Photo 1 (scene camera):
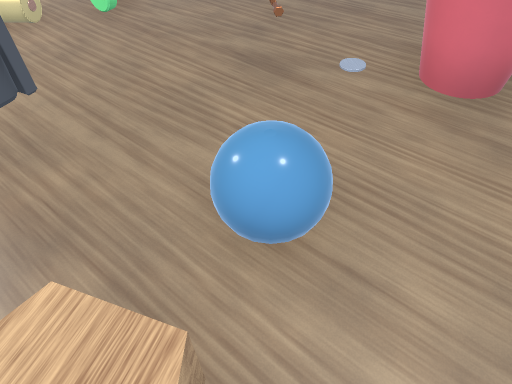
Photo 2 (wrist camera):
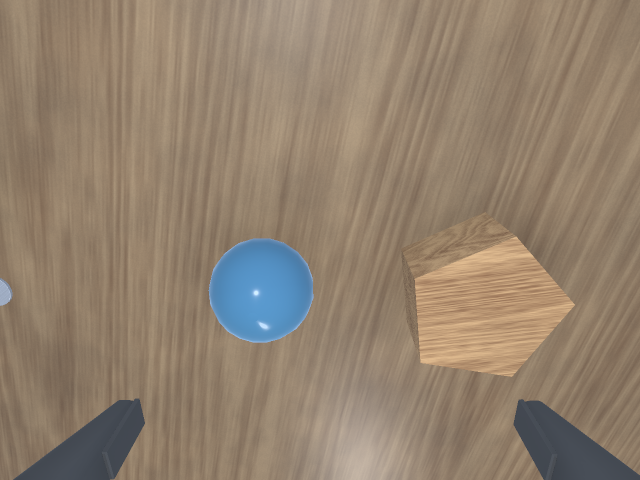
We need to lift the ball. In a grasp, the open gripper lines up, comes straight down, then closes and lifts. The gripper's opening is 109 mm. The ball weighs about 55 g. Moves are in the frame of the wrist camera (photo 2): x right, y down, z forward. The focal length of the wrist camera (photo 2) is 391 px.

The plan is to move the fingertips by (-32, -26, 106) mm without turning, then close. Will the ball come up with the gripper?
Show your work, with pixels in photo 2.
Open fingertips: (170, 283) and (362, 282)
Their height above the table: 20 mm
Way in: clear.
The fingers overlap it by 36 mm from their tips.
Width at the pads: 55 mm
Once gripped, the pads press on it head-on.
Weight: about 55 g
Center of mass: (262, 289), 0 mm horizontally from the middle of where it's gripped
The pads can hold that.
Answer: Yes
